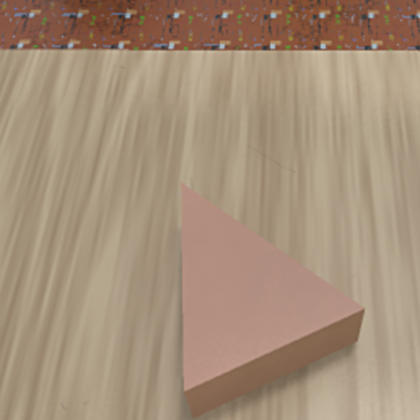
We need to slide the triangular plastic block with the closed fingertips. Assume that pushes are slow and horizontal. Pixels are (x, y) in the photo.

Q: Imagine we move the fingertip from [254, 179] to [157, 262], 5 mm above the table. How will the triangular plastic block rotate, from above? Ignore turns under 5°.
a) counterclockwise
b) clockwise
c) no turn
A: a
